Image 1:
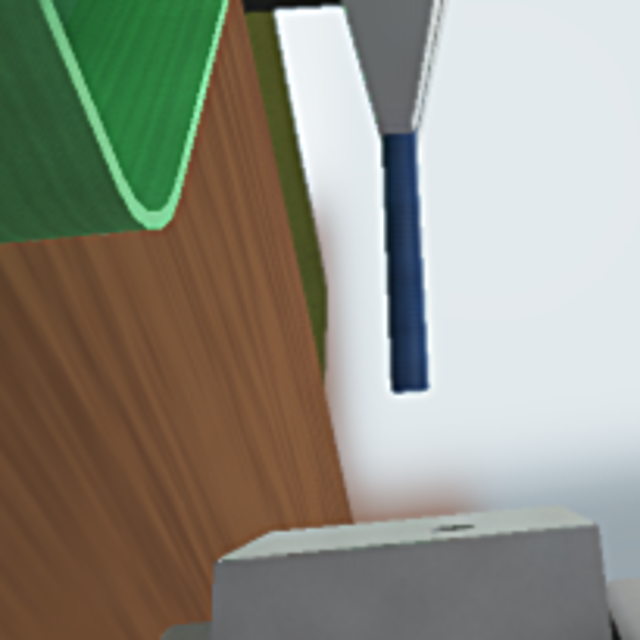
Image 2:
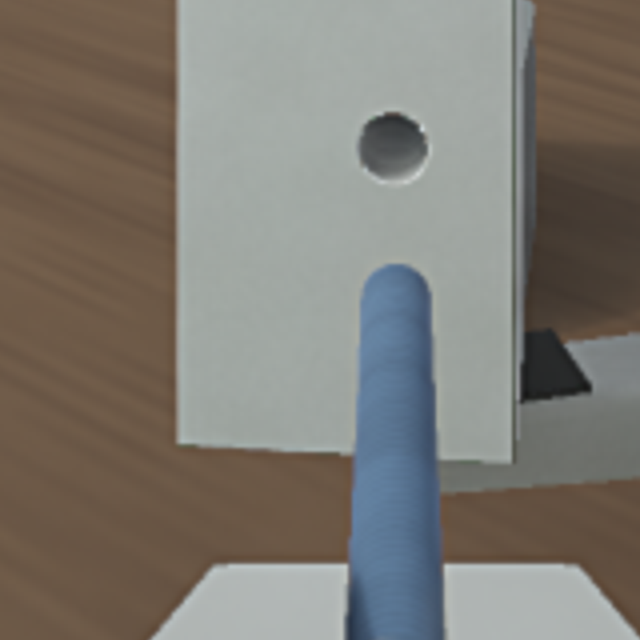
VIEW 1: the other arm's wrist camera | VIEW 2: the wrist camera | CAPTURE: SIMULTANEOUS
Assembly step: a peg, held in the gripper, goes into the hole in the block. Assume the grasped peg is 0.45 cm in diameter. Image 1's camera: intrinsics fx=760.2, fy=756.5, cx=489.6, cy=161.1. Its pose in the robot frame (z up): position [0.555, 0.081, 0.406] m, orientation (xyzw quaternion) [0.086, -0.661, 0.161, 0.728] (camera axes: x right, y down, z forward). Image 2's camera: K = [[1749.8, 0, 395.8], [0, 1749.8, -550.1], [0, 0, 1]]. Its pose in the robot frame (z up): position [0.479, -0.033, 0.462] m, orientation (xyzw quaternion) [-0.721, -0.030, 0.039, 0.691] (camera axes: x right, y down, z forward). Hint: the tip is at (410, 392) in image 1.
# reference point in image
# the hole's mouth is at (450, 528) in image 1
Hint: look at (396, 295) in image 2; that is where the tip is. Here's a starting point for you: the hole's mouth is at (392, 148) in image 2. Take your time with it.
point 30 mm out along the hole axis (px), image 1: (434, 254)
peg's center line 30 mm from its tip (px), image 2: (396, 609)
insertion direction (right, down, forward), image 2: [0.10, 0.00, 1.00]
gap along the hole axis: 14.2 mm
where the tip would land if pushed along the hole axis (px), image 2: (415, 200)
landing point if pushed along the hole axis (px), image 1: (416, 533)
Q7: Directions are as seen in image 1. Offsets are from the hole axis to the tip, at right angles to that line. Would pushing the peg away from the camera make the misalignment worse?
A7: No
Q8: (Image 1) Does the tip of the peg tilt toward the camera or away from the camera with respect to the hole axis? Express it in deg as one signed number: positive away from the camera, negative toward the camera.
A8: 5.6
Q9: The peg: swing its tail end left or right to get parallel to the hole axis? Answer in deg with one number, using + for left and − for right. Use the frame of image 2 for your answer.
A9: 5.4
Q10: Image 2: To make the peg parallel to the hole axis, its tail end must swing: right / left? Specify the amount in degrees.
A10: left, 5.4°
